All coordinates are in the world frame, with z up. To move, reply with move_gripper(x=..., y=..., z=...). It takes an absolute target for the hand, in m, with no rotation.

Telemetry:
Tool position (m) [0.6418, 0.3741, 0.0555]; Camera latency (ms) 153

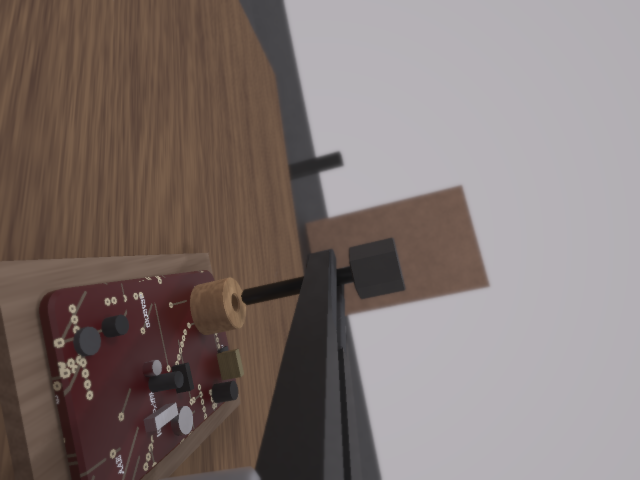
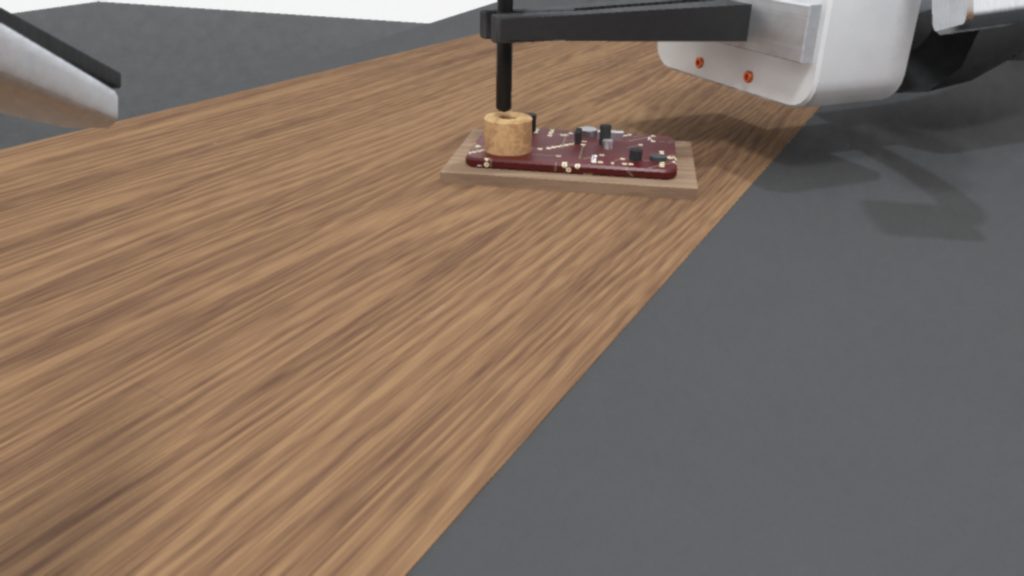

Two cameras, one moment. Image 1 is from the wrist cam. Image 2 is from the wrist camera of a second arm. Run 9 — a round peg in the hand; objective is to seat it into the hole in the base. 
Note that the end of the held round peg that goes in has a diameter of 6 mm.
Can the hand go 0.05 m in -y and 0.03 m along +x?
move_gripper(x=0.6718, y=0.3241, z=0.0555)
